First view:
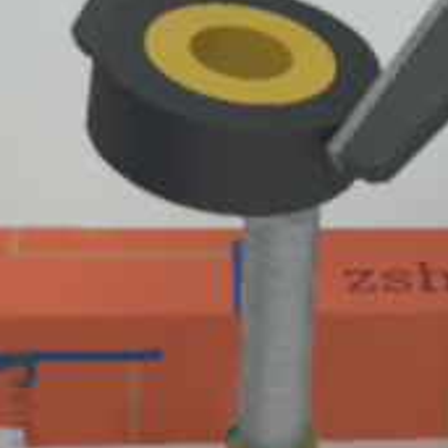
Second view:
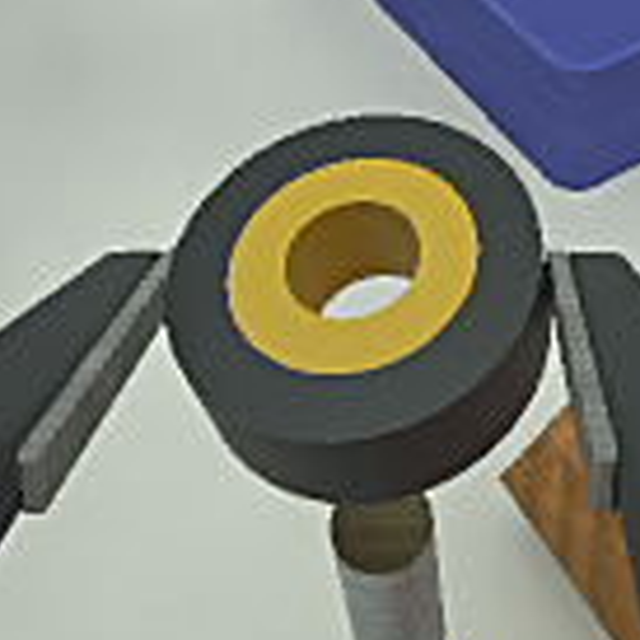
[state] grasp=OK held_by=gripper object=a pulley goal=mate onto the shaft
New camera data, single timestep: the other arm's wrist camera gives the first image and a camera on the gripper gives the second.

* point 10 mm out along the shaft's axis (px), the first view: [285, 138]
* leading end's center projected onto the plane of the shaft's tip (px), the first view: [225, 239]
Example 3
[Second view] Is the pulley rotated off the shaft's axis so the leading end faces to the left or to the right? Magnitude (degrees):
right, 6°
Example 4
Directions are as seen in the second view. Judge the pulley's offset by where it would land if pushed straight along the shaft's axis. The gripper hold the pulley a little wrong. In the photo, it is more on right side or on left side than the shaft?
Right side
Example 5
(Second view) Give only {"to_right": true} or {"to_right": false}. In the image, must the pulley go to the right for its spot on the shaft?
{"to_right": false}
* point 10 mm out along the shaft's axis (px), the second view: [371, 466]
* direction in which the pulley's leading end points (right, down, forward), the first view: [-0.23, 0.80, 0.55]
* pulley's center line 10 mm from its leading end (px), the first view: [239, 66]
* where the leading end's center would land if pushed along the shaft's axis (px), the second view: [389, 419]
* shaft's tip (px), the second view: [381, 522]
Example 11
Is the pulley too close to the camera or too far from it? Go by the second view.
Too far
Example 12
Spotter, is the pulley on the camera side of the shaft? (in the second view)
No
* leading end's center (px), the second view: [377, 330]
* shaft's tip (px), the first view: [282, 204]
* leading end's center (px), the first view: [227, 138]
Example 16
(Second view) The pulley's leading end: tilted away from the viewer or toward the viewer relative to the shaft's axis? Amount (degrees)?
away, 4°
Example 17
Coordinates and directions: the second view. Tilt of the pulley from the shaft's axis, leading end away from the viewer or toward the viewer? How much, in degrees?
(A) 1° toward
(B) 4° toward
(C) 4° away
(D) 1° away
C
